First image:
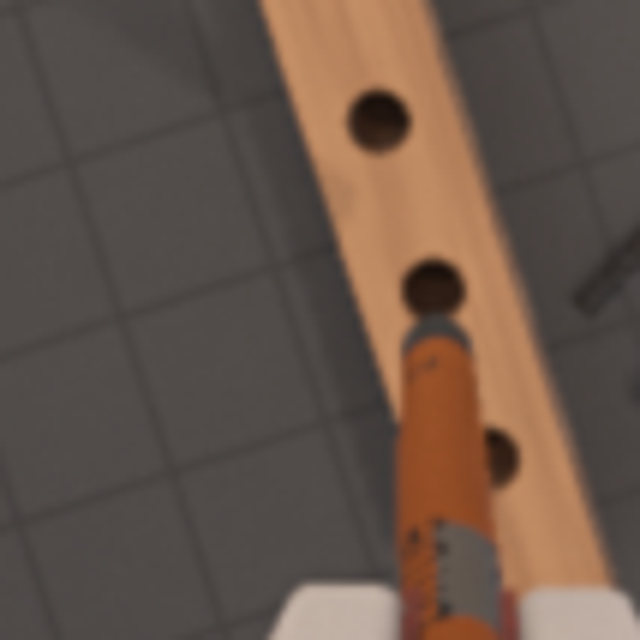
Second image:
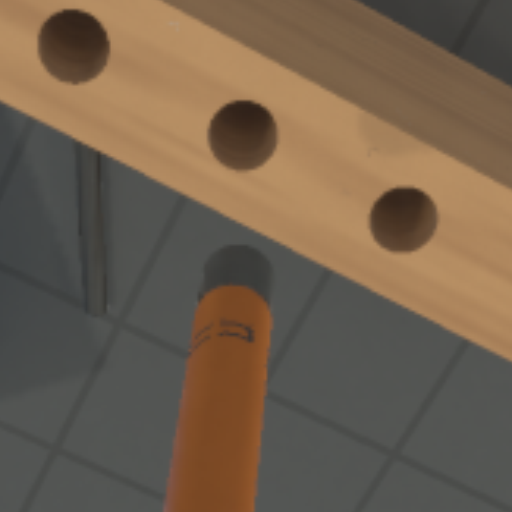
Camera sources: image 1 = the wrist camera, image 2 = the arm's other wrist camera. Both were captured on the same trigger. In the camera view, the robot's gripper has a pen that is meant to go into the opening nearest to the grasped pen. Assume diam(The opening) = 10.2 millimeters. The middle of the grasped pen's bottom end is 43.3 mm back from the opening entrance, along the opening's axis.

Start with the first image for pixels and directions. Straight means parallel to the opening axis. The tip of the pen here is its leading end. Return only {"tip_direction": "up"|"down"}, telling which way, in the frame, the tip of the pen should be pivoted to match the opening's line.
{"tip_direction": "down"}

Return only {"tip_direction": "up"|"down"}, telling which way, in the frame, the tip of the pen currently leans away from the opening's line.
{"tip_direction": "up"}

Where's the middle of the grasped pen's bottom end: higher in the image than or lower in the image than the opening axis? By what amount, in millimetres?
higher, 1.1 mm

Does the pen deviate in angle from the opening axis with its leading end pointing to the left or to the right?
left

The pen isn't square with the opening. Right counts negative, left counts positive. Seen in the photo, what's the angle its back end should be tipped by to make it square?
2°

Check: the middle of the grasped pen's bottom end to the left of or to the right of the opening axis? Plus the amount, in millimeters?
right, 1.1 mm

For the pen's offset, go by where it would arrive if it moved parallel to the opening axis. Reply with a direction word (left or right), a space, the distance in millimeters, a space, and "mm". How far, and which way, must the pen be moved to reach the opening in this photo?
left 1.1 mm

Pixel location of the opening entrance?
(433, 290)

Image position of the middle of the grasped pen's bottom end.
(436, 349)

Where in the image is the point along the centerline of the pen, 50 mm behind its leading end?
(443, 473)

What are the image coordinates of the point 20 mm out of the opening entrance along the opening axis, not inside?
(431, 319)

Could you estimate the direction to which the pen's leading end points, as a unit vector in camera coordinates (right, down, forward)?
[-0.01, -0.04, 1.00]

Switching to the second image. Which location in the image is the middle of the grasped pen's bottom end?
(238, 276)

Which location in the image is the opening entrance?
(242, 136)

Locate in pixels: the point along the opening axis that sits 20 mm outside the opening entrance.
(241, 191)

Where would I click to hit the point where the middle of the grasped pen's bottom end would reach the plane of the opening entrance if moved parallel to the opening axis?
(242, 147)

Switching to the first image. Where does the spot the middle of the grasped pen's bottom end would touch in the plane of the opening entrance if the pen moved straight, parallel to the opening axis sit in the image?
(441, 283)

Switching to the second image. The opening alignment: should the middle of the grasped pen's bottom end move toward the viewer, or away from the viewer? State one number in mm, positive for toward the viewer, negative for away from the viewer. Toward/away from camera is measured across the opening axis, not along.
1.6

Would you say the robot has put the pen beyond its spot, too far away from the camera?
Yes
